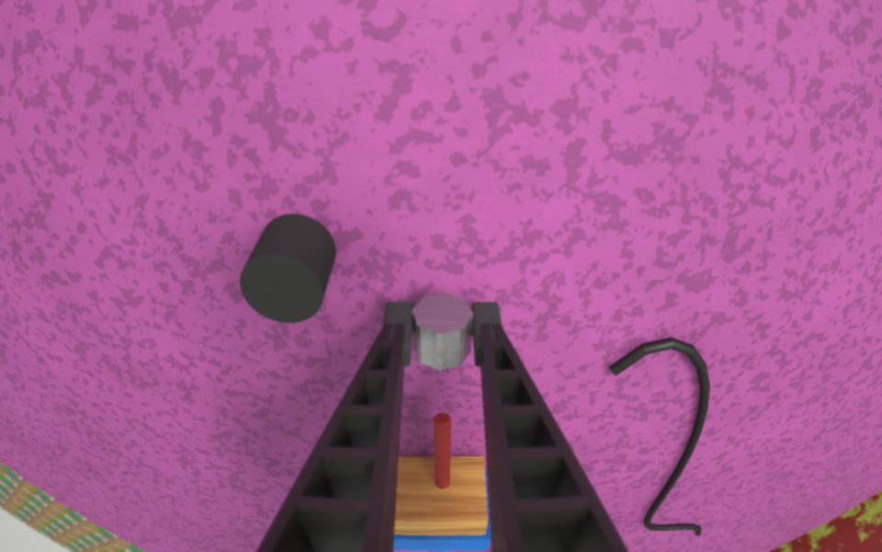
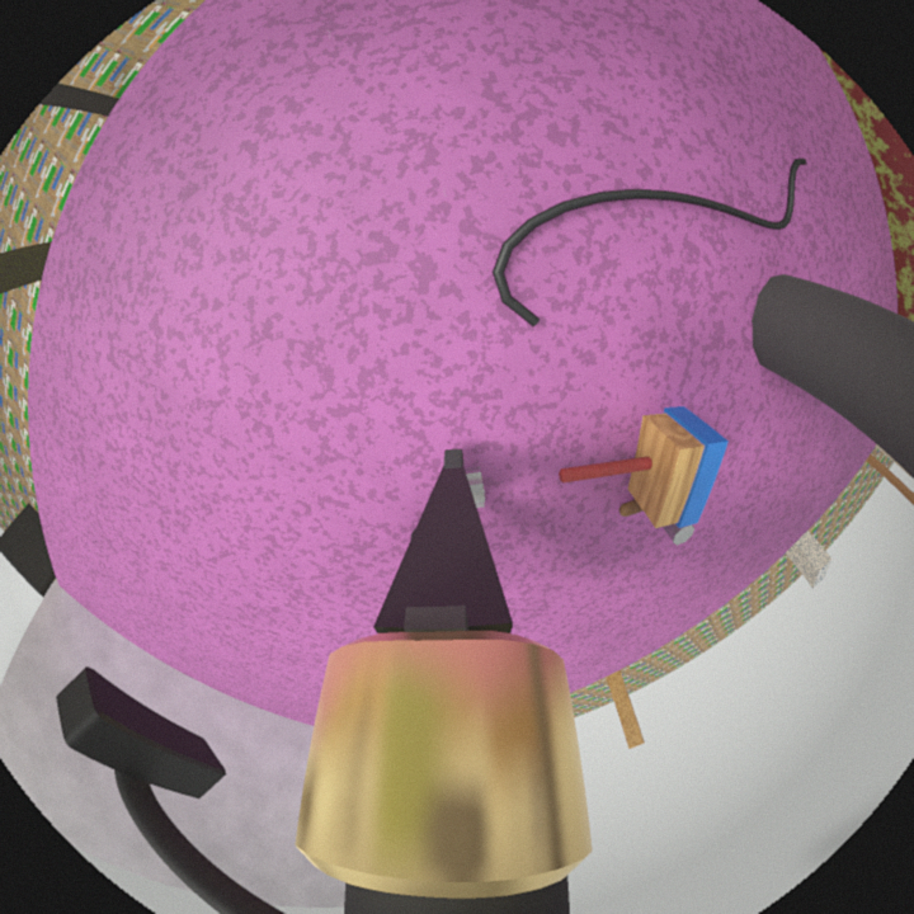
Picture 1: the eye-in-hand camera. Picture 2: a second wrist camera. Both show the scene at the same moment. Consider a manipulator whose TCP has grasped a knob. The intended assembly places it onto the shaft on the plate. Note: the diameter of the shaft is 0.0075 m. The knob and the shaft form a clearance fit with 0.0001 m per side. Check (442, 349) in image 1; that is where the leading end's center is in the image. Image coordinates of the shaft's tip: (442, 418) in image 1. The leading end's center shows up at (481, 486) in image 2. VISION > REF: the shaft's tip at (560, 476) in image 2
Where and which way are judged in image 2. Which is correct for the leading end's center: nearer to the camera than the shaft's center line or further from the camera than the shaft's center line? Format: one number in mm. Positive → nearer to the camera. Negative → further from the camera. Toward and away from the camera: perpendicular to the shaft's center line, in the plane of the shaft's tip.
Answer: 0.0
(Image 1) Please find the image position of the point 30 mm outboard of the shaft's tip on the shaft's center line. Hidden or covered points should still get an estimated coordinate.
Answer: (442, 369)
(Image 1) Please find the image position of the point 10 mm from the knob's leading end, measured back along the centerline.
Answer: (442, 328)
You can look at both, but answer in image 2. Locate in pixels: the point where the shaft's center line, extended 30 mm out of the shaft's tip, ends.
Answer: (503, 483)
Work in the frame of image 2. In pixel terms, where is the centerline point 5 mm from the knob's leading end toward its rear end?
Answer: (471, 487)
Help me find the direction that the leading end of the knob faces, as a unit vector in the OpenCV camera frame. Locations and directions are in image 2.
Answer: [0.99, -0.12, 0.02]
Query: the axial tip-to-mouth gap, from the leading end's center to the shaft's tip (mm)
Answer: 40.6
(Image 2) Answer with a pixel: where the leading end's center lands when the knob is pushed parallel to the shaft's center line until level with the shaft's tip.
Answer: (560, 475)
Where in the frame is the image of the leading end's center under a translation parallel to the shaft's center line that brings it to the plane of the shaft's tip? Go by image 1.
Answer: (442, 418)
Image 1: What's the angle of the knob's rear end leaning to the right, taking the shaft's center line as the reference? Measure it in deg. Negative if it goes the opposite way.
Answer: 0
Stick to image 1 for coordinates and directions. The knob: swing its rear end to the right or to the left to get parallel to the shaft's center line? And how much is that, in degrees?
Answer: 0 deg
